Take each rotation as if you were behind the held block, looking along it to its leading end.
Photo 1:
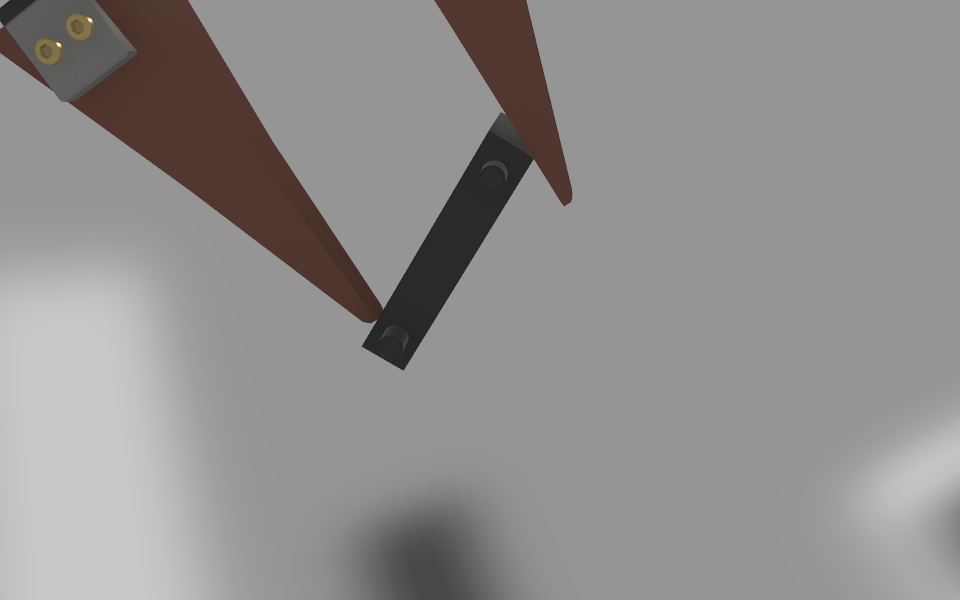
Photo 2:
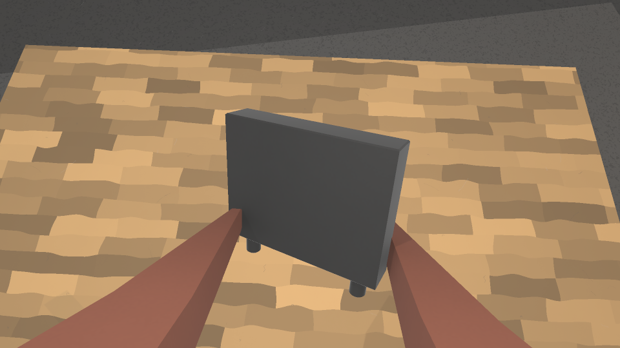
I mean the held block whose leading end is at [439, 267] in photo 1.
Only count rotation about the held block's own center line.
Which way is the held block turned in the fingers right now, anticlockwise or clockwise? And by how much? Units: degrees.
clockwise, 27°
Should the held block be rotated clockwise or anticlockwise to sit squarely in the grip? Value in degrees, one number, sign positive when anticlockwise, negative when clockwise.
27
